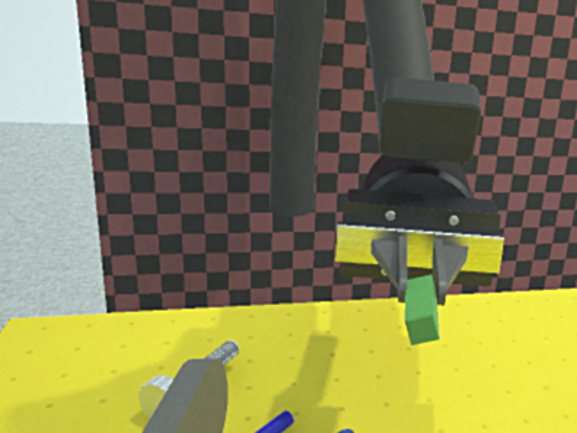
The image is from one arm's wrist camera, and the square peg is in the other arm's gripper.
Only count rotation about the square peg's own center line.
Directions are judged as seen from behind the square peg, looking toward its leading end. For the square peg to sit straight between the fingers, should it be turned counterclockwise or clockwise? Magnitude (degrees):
Counterclockwise, 18°
